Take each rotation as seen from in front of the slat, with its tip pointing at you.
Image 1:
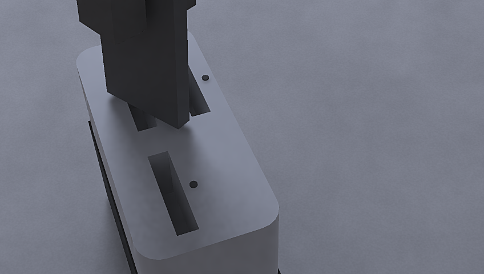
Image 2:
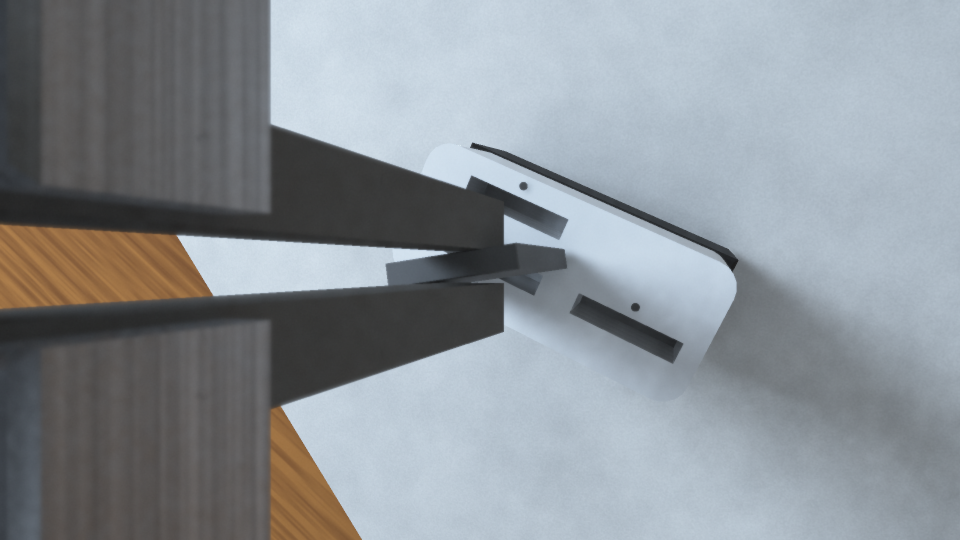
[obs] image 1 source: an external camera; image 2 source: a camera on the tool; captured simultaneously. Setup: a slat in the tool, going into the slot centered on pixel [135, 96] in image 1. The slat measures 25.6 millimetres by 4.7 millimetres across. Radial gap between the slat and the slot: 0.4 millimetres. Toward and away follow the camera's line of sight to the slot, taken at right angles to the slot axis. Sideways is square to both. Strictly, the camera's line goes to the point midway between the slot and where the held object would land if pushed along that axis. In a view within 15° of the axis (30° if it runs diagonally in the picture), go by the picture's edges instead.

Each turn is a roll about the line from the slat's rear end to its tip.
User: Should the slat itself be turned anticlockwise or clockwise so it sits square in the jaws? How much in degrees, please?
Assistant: anticlockwise, 8°
